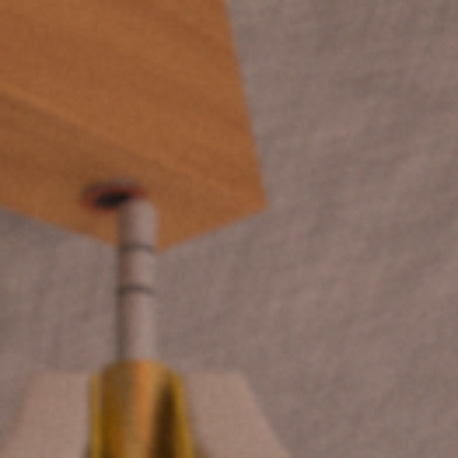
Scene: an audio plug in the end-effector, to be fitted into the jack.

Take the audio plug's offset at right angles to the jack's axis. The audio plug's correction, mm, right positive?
-3.7 mm

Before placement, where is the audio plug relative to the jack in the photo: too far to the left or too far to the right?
It's too far to the right.

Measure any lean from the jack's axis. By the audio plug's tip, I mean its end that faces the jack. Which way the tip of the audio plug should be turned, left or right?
It should be turned to the left.

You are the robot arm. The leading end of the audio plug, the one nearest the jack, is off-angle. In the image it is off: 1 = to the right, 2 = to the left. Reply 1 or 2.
1

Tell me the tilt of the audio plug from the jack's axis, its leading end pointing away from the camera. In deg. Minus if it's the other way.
8
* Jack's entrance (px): [113, 199]
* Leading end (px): [135, 206]
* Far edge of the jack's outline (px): [114, 207]
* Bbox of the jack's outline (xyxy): [92, 191, 133, 208]
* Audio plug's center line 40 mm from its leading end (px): [136, 437]
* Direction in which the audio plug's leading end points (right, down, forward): [0.02, -0.83, 0.55]
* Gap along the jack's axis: 2.4 mm
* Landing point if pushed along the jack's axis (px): [133, 193]
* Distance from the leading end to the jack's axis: 3.9 mm
